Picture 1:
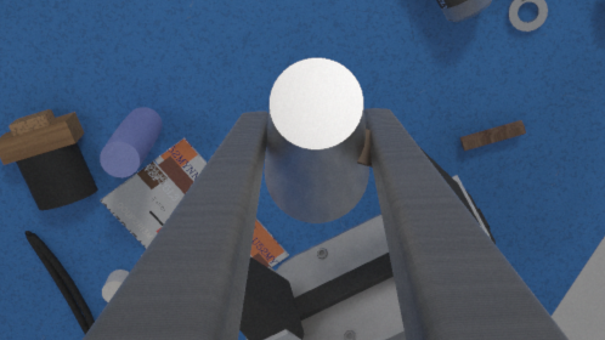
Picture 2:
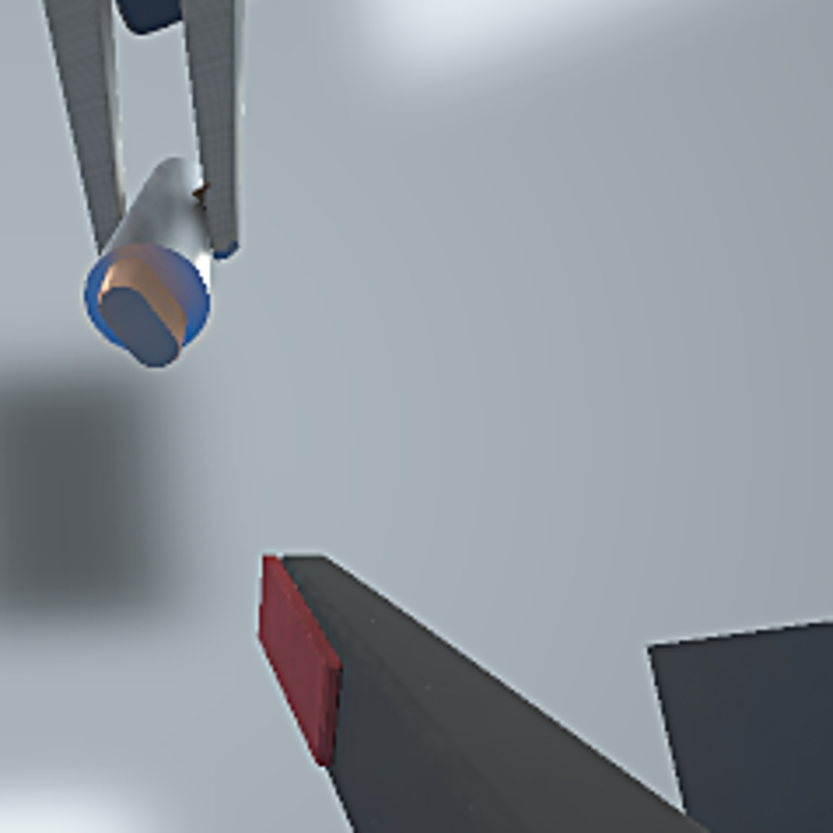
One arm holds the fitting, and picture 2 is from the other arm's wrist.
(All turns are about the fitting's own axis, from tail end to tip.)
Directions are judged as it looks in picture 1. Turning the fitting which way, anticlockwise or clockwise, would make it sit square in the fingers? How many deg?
Anticlockwise, 17.3°
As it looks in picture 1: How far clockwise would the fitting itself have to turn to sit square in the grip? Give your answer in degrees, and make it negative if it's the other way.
-17.3
